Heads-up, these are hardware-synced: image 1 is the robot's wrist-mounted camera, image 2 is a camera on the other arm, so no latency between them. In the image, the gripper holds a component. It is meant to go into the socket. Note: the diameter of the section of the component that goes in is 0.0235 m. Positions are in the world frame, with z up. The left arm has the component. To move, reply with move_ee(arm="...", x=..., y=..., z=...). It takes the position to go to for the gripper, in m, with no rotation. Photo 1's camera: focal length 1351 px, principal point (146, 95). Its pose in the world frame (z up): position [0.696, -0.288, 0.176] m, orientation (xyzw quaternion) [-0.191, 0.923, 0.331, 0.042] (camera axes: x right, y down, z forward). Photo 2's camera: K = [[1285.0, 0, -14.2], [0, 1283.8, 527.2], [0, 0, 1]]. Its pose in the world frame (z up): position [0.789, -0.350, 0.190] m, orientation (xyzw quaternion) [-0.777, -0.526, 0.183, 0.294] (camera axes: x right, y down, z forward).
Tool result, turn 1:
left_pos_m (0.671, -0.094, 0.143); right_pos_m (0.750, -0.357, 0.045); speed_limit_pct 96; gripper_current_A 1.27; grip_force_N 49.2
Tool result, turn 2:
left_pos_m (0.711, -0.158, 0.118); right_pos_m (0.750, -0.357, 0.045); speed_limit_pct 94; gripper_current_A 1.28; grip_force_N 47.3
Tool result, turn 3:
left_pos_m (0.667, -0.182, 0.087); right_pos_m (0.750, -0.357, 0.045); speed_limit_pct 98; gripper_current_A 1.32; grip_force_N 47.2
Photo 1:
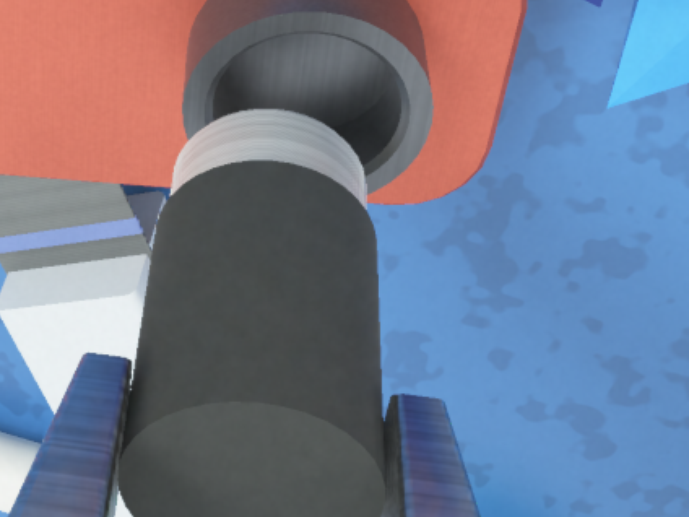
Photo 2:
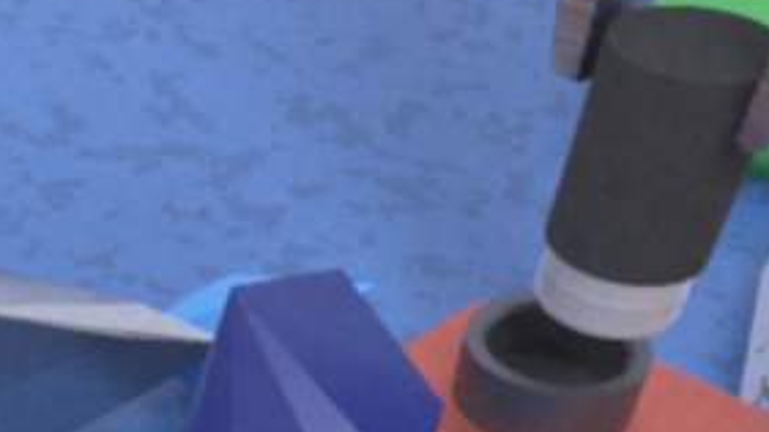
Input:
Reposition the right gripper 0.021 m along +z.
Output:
move_ee(arm="right", x=0.750, y=-0.357, z=0.066)
